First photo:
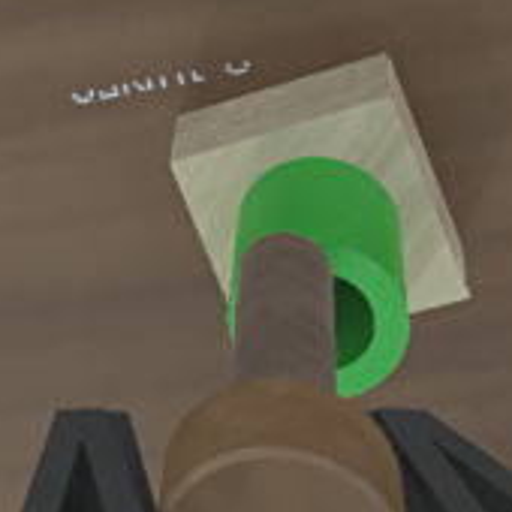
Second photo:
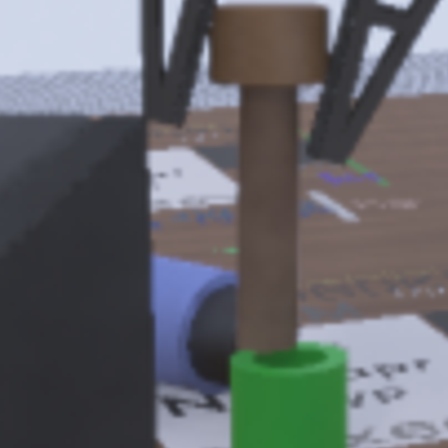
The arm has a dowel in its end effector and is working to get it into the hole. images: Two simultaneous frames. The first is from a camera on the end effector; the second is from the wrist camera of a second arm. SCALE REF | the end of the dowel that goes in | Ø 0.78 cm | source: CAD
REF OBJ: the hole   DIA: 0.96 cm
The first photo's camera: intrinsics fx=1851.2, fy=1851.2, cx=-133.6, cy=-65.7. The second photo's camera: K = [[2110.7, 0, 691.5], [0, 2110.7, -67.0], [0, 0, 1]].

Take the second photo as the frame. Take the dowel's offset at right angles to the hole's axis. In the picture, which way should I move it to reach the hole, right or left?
right
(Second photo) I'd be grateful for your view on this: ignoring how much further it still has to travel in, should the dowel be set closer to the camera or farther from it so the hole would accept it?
closer
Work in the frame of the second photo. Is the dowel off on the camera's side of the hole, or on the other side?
the other side
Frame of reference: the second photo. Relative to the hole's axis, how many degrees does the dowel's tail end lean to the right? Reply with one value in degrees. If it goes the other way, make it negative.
0
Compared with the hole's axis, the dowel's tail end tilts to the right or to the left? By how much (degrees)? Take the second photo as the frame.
0°
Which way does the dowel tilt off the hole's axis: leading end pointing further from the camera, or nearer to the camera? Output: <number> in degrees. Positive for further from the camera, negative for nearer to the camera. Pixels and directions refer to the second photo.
-5
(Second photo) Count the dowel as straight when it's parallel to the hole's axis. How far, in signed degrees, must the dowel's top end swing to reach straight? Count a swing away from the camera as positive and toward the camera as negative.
-5°
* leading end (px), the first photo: (285, 275)
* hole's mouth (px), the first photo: (317, 322)
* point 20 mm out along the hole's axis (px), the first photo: (316, 455)
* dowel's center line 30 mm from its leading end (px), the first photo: (281, 449)
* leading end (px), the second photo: (267, 345)
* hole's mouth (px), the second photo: (290, 357)
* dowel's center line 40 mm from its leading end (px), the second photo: (269, 39)
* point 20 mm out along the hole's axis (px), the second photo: (290, 204)
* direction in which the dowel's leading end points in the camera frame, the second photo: [-0.01, 1.00, 0.01]
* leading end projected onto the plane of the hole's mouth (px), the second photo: (267, 348)
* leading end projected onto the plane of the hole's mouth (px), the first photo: (285, 273)
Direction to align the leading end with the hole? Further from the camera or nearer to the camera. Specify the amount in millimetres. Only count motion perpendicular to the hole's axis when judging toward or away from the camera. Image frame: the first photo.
further, 4.4 mm
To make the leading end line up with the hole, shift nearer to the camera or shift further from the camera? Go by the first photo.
further
